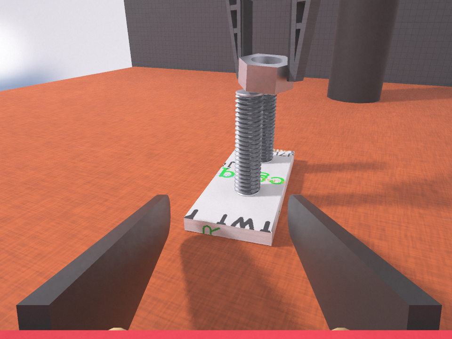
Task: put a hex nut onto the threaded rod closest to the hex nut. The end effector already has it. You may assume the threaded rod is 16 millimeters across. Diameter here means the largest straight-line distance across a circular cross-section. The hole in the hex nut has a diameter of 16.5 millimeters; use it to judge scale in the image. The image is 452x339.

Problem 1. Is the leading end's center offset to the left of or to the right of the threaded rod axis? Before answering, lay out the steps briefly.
Leading end at [264, 86], threaded rod at [249, 91]
Gap along the axis ≈ 2.6 mm
Pushed straight on, it lands at [264, 91]
Its miss has a component of 14.7 px to the right
Scale that way ≈ 1.87 px/mm
Offset = 14.7 / 1.87 = 7.9 mm
Answer: right
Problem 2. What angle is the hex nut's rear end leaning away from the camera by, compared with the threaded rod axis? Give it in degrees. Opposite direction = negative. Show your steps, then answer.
If it were straight, the hex nut would be seen about 80° from end-on
It's seen about 73° from end-on
Its rear end leans 80 - 73 = 7° nearer to the camera, so its leading end points further from the camera
Answer: -7
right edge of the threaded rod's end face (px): [263, 91]
